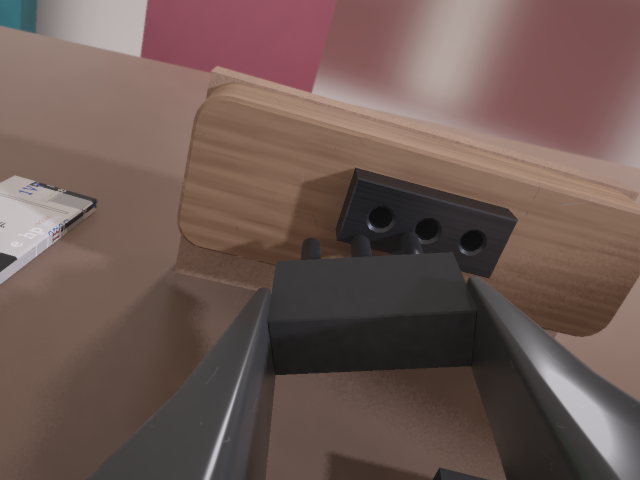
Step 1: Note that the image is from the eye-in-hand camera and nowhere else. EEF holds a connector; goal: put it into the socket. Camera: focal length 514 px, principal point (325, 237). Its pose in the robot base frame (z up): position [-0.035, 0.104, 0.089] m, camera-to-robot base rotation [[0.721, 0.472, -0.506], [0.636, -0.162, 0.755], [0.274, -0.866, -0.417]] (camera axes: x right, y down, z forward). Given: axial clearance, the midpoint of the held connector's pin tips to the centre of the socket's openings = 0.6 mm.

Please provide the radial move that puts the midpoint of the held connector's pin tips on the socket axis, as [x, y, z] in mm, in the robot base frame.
[11.0, 10.2, 7.3]
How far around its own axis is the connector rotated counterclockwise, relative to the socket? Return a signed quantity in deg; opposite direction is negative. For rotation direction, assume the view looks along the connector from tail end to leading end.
19.5
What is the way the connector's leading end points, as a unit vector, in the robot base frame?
[-0.67, 0.74, 0.05]
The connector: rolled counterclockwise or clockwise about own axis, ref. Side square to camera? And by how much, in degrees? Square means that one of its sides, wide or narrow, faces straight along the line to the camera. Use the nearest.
Clockwise, 4.4 degrees
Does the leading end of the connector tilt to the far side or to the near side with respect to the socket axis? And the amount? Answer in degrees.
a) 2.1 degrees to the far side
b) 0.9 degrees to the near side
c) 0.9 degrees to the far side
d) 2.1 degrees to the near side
d
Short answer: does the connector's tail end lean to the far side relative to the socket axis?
Yes
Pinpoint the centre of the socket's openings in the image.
(427, 231)
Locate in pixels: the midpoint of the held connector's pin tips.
(360, 243)
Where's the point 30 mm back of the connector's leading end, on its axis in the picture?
(369, 319)
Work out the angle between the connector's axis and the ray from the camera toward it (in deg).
29.6 degrees
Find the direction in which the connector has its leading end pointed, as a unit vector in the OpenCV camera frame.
[0.00, -0.48, 0.88]
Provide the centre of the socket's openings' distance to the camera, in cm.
12.8 cm
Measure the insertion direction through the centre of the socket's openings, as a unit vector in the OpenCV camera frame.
[-0.02, -0.44, 0.90]
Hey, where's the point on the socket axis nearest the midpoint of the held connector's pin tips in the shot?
(427, 232)
